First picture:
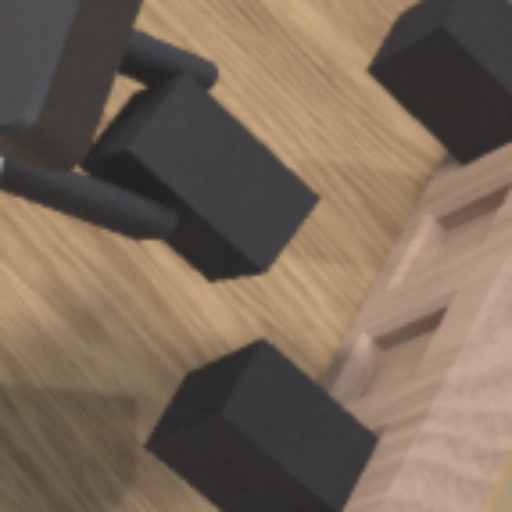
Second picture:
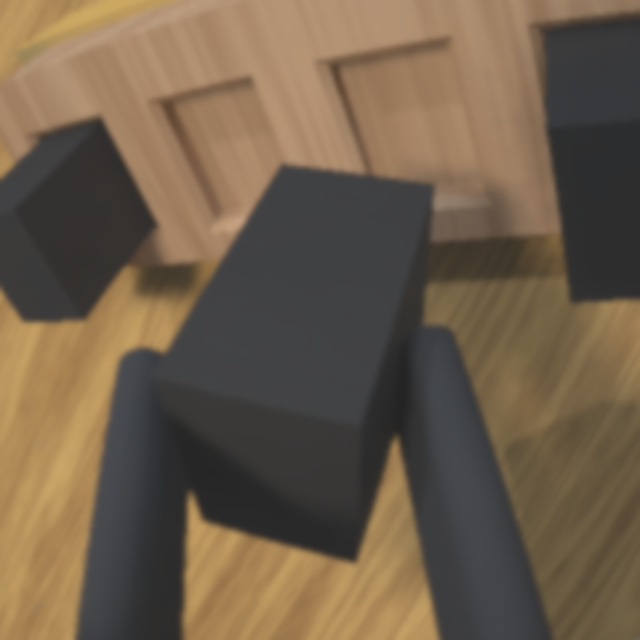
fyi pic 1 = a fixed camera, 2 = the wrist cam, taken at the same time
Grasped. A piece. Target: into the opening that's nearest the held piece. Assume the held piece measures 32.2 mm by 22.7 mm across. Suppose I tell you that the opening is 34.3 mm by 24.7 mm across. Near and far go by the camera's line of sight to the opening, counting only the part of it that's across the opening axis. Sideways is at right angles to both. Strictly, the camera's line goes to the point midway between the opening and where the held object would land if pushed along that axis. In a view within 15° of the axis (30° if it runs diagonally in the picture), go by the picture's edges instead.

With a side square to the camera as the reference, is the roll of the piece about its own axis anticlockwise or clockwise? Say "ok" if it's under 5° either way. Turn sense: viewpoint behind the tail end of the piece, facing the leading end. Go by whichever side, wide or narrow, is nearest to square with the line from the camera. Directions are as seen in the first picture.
Anticlockwise
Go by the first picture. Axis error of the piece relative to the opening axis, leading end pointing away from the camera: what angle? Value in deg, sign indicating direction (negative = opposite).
0
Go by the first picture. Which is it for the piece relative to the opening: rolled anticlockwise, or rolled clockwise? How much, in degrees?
17° clockwise
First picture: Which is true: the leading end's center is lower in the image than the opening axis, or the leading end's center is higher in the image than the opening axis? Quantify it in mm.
0.1 mm higher
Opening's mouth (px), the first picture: (386, 353)
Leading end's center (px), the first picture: (264, 241)
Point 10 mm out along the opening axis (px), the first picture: (357, 326)
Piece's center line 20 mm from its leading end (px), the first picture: (201, 184)
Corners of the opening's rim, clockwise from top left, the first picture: (365, 334), (450, 296), (410, 373), (324, 408)
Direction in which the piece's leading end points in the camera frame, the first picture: [0.68, 0.60, 0.42]
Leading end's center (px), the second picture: (357, 259)
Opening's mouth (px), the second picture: (406, 133)
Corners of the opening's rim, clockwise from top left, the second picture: (325, 68), (445, 46), (482, 197), (373, 208)
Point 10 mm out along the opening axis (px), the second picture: (397, 158)
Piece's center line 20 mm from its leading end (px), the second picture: (320, 351)
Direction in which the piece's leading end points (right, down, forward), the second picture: [0.32, -0.66, 0.68]
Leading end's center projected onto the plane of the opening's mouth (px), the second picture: (406, 133)
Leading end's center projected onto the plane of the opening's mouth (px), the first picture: (387, 353)
